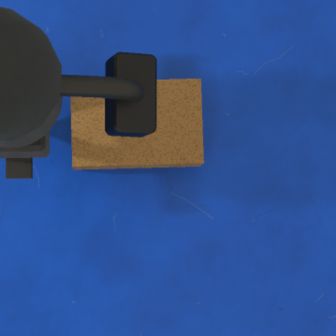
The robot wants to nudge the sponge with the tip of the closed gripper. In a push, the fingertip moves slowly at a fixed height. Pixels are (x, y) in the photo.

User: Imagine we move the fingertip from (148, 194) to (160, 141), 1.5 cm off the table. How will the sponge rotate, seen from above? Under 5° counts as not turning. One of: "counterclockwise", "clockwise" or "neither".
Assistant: counterclockwise
